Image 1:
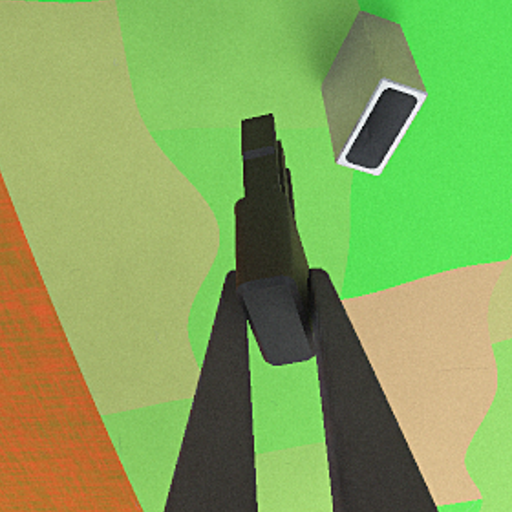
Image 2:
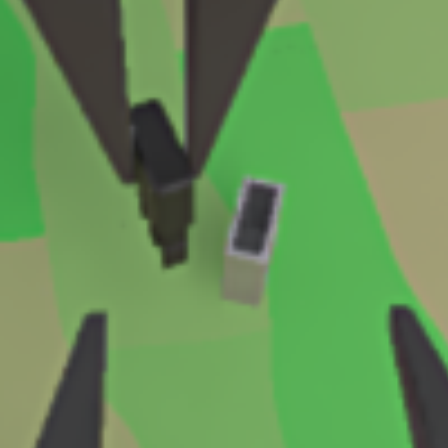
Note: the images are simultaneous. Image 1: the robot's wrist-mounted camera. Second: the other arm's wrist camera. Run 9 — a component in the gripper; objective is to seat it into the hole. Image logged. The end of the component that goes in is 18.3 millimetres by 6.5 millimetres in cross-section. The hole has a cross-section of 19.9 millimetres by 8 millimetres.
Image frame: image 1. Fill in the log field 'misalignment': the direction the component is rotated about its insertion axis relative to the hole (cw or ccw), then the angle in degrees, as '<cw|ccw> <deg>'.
ccw 36
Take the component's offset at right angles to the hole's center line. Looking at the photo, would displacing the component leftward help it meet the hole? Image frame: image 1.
No
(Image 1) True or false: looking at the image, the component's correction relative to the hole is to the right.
True
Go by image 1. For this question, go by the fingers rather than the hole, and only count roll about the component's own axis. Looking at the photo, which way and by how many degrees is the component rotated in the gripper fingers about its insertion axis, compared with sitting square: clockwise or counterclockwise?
counterclockwise, 16°
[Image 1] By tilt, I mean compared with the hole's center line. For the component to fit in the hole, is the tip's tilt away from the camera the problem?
No
